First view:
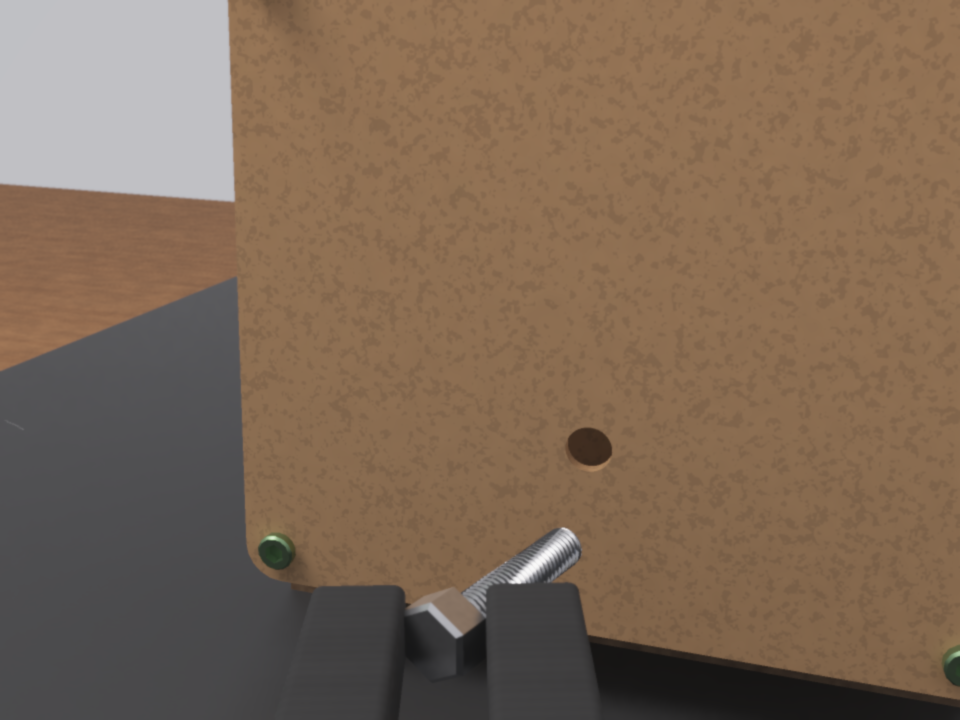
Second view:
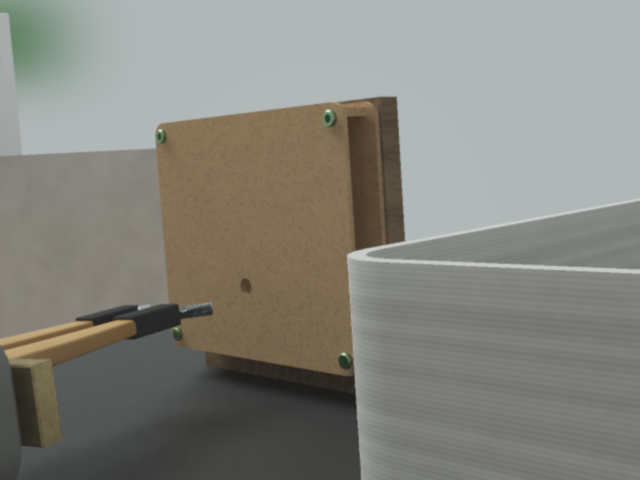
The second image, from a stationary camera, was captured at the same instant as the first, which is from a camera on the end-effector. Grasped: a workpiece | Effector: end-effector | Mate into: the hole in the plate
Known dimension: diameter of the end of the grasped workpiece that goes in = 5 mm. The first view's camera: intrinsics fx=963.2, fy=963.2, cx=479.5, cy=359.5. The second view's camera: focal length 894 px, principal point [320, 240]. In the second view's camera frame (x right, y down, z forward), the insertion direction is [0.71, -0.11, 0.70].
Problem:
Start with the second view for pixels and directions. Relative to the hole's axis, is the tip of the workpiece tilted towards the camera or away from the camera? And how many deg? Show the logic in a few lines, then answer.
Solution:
If it were straight, the workpiece would be seen about 53° from end-on
It's seen about 73° from end-on
Its back end leans 73 - 53 = 20° away from the camera, so its tip points towards the camera
Final answer: towards, 20 degrees
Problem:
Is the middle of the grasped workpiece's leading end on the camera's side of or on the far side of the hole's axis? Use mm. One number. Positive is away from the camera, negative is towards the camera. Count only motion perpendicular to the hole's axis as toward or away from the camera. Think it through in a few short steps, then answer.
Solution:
The second view: tip at [211, 309], hole at [245, 286]
The first view: tip at [565, 546], hole at [588, 449]
Let g be the gap along the axis, d the offset away from the second view's camera, and s the offset downward in the second view
s ≈ 5.8 mm
In the second view it looks 14.2 mm out along the axis: 0.78 g + 0.63 d - 0.01 s = 14.2
In the first view it looks 1.7 mm across the axis (right is positive): -0.89 d + 0.46 s = 1.7
Solving: g = 17.4 mm, d = 1.1 mm
Final answer: 1.1
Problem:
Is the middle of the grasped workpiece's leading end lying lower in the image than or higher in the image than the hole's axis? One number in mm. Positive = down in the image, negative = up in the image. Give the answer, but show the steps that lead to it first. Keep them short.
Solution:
Tip at [211, 309], hole at [245, 286]
Gap along the axis ≈ 17.5 mm
Pushed straight in, it lands at [247, 301]
Its miss has a component of 15.0 px down in the image
Scale that way ≈ 2.61 px/mm
Offset = 15.0 / 2.61 = 5.7 mm
Final answer: 5.7
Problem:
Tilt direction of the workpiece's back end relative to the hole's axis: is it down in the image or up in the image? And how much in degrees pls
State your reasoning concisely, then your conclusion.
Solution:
Tip at [211, 309]
10 mm back along its center line: [185, 312]
If it were straight, that would be at [189, 313]
The difference has a component of 2.0 px up in the image
At about 2.75 px/mm, that's 2.0 / 2.75 = 0.7 mm
Its back end leans asin(0.7 / 10) = 4° that way, so its tip points down in the image
Final answer: up, 4 degrees
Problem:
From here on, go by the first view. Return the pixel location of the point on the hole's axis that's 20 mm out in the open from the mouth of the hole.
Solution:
[564, 510]
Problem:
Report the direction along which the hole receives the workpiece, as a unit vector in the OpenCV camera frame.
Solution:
[0.25, -0.27, 0.93]
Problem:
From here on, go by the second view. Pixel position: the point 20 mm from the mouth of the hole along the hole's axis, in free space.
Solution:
[204, 294]
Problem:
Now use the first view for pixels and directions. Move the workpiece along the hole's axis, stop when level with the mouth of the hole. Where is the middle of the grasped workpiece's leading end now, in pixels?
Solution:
[586, 489]
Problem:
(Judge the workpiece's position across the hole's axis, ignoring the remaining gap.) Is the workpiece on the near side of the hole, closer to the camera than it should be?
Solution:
No
